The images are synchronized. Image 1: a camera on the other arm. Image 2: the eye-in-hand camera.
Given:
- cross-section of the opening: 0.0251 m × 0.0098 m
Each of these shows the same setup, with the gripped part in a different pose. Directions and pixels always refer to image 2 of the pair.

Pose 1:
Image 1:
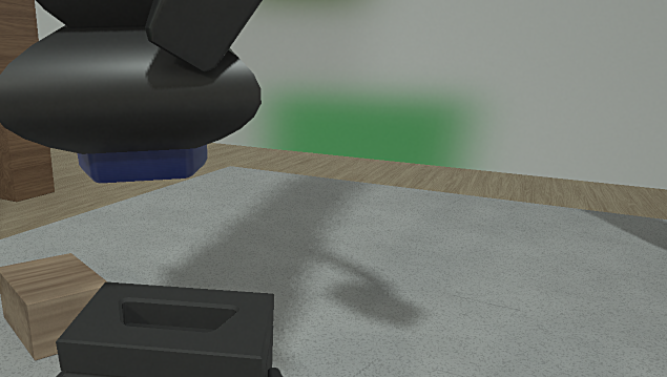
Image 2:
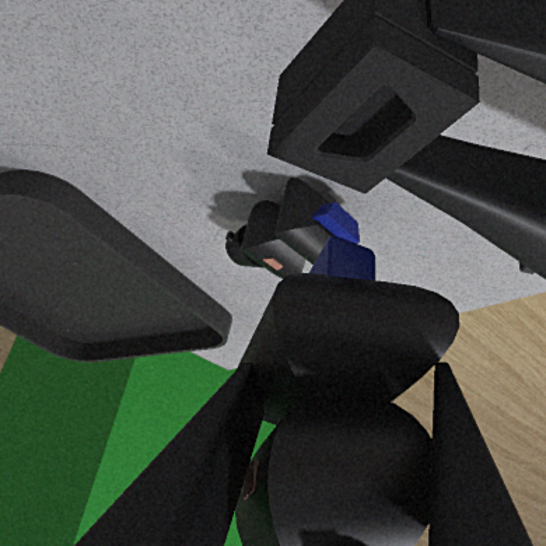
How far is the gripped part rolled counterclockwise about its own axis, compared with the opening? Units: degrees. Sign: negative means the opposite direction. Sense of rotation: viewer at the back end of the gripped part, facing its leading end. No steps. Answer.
16
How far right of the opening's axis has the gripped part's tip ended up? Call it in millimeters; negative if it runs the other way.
-3.9
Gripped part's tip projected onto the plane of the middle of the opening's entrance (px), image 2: (348, 138)

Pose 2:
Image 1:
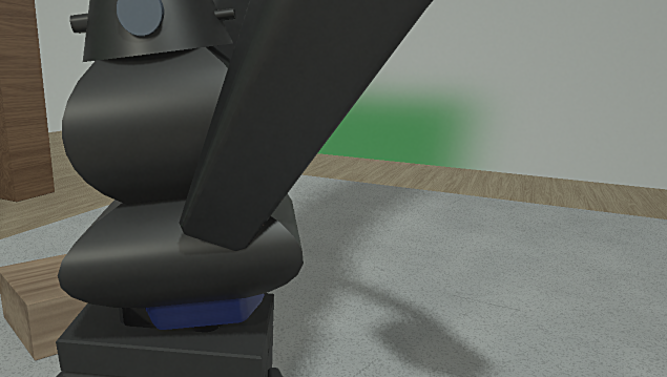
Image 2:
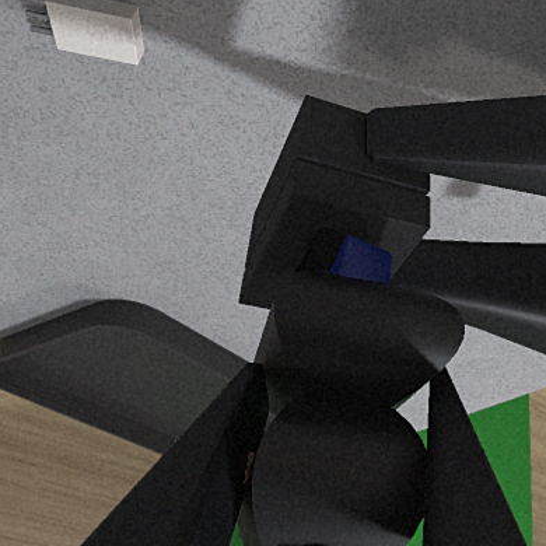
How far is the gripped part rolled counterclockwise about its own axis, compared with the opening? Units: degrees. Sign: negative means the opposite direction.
7
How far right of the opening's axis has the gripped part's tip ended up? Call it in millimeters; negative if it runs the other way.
5.5
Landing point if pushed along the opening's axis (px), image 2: (358, 255)

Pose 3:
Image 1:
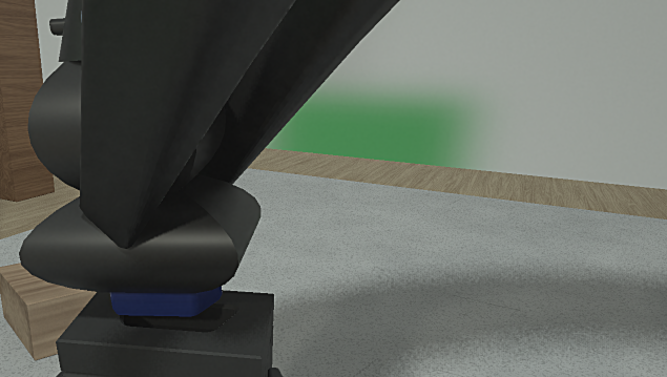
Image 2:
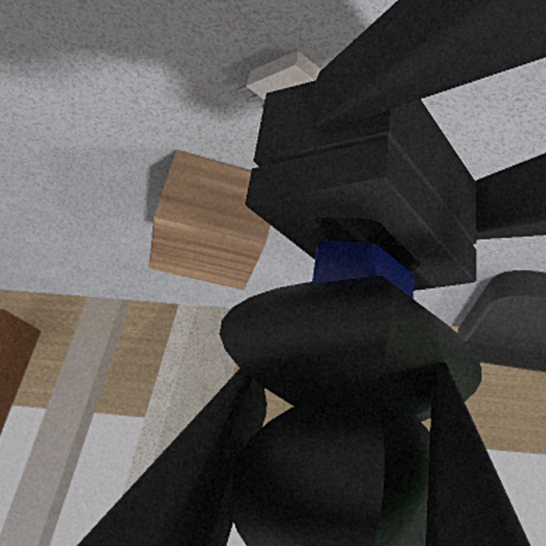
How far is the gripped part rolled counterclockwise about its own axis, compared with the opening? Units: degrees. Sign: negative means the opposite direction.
-1
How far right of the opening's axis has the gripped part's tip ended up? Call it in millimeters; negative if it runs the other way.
0.4
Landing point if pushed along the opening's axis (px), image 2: (374, 256)
